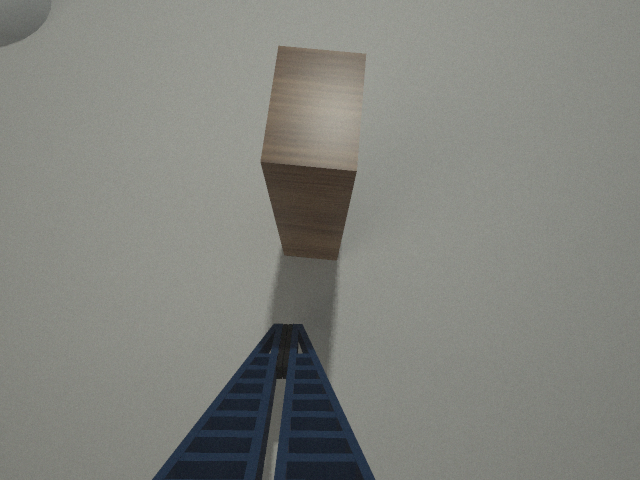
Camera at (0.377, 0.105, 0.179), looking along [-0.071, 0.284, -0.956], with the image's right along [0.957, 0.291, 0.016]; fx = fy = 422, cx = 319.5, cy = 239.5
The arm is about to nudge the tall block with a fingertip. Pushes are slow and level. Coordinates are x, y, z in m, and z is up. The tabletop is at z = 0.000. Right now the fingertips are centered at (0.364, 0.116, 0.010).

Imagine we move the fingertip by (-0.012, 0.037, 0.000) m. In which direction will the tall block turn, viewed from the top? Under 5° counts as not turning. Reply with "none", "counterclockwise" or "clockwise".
clockwise
